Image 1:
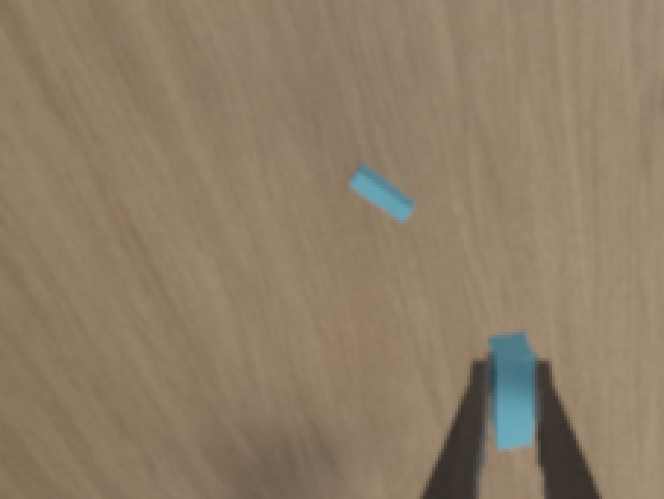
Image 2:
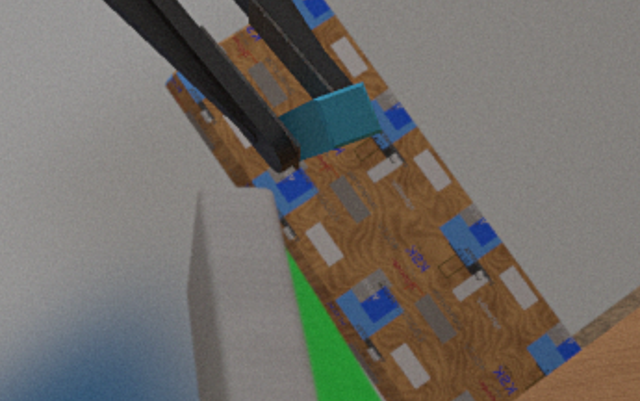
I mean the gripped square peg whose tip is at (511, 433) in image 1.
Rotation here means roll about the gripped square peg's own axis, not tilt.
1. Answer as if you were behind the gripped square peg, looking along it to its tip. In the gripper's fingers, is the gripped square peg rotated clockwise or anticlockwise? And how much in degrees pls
anticlockwise, 12 deg
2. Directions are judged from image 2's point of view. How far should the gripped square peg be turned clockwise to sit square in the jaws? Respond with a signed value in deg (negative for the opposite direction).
-12
